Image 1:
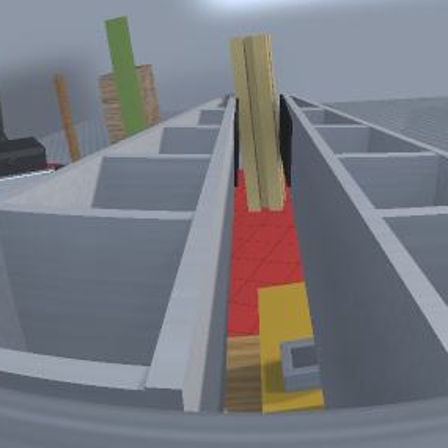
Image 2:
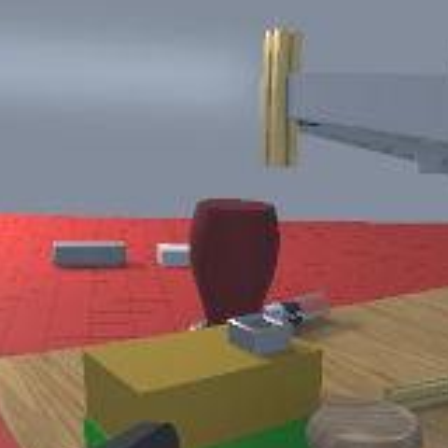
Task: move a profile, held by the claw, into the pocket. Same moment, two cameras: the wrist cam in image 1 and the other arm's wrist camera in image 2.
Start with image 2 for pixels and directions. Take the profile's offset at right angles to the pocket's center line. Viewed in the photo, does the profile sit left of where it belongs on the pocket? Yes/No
No

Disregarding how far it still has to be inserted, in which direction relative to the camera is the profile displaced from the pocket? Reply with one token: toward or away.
toward

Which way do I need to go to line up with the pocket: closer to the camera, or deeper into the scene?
Deeper into the scene.

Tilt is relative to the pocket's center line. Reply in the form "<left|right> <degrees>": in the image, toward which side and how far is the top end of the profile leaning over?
left 3

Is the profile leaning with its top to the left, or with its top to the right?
Top to the left

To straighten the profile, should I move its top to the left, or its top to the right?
Top to the right
